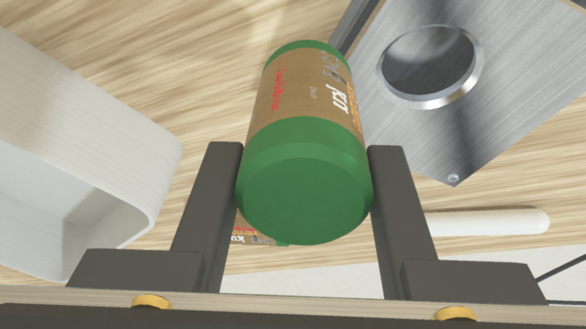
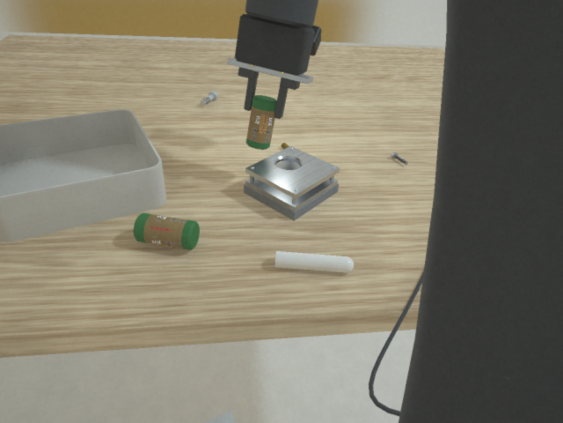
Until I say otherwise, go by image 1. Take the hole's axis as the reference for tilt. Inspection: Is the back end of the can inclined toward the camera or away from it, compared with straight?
The back end is inclined 11.6° toward the camera.
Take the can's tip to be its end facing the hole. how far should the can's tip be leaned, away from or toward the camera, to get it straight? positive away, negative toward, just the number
-11.6°
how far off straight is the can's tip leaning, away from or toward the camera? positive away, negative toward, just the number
+11.6°
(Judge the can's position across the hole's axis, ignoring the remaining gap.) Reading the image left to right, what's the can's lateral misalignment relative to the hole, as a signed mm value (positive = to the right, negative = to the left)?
-38.6 mm
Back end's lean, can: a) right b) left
a
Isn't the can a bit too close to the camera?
Yes
